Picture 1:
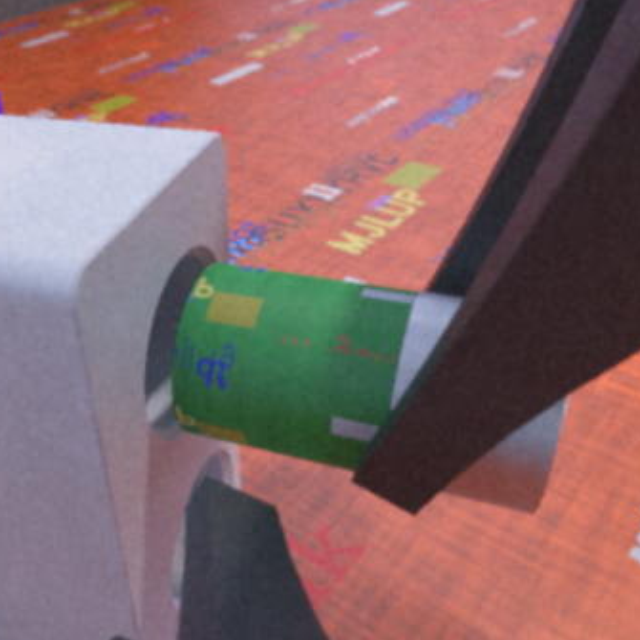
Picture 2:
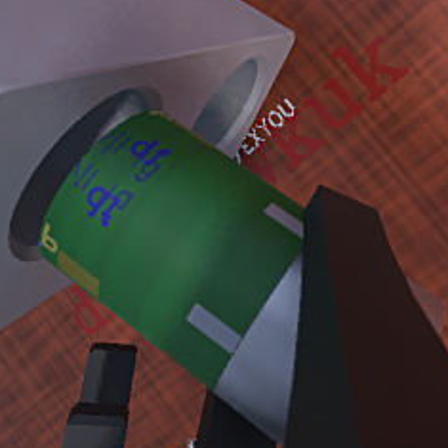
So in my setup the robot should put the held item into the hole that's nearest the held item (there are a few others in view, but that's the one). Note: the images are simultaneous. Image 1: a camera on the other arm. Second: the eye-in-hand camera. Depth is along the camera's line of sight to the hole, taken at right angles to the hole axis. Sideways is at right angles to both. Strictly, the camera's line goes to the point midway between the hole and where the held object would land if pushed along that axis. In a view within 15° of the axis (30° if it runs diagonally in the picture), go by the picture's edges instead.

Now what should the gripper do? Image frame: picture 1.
It's lined up and straight, so guide it straight in.
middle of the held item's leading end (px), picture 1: (205,347)
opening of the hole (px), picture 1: (188,344)
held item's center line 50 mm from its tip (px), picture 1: (480,400)
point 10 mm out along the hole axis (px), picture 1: (237,353)
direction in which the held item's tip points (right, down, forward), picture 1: [-0.92, -0.17, 0.35]
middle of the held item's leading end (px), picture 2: (109,183)
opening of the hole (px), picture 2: (94,173)
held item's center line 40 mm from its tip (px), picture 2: (286,314)
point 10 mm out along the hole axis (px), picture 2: (136,203)
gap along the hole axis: 3.5 mm
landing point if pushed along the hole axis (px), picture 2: (95,173)
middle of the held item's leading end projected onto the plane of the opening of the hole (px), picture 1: (188,344)
